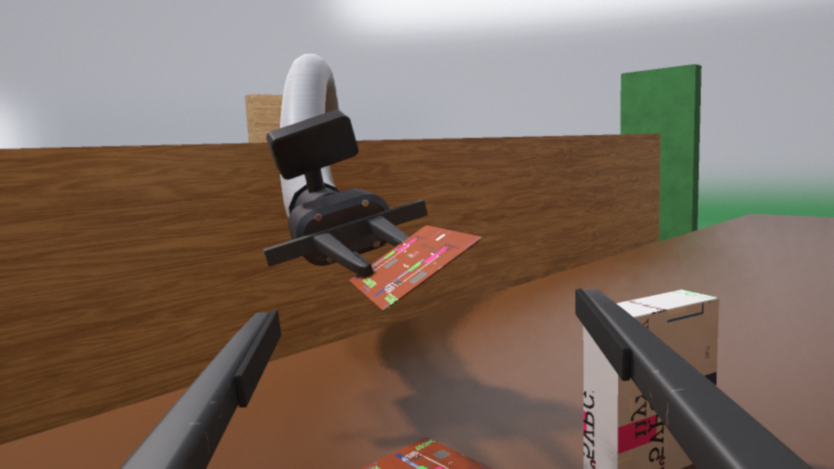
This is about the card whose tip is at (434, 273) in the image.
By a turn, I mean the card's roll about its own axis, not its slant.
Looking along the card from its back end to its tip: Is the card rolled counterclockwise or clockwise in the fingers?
clockwise

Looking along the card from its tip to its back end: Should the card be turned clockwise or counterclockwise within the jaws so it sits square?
clockwise

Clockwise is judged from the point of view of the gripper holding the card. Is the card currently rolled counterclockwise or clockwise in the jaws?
clockwise
